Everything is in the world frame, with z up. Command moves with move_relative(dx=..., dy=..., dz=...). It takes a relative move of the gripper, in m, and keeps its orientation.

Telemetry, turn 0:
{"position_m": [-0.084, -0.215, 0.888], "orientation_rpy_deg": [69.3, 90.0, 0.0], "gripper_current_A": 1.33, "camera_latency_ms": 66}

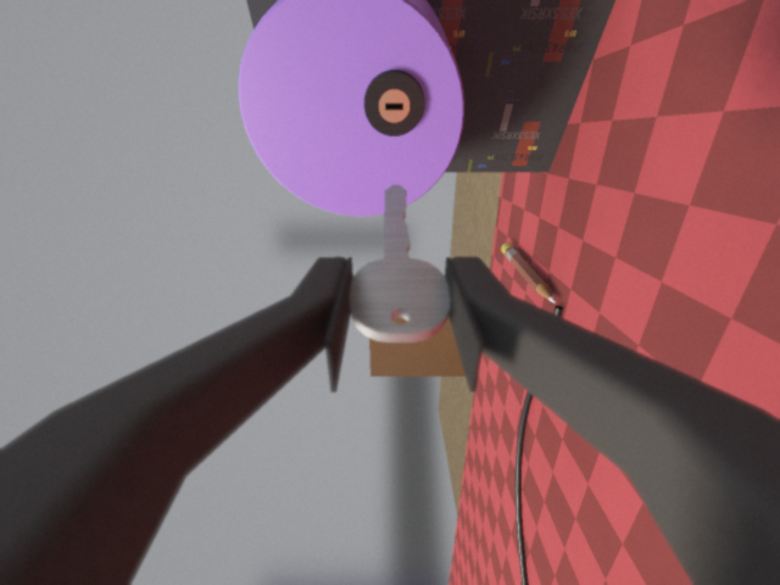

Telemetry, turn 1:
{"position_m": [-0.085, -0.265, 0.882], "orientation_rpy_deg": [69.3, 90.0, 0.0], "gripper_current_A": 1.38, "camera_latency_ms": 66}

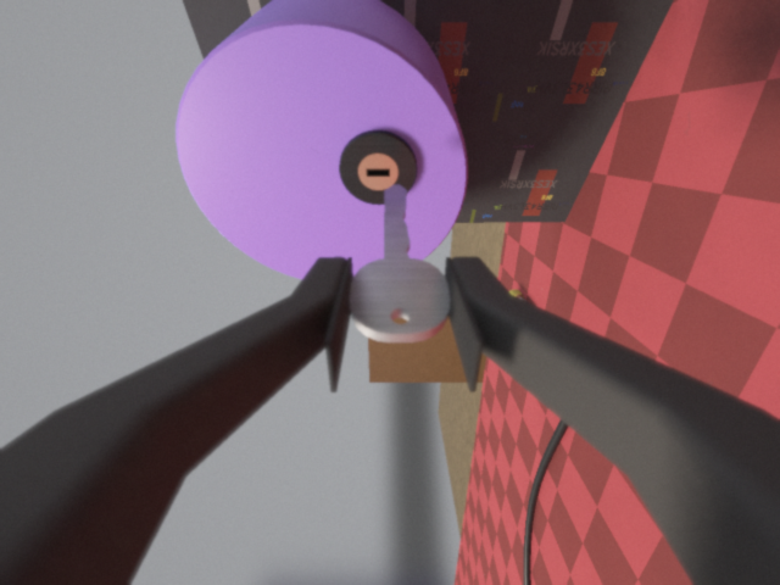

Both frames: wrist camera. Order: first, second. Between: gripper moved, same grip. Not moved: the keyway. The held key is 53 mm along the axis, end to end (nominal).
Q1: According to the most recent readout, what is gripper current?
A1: 1.38 A
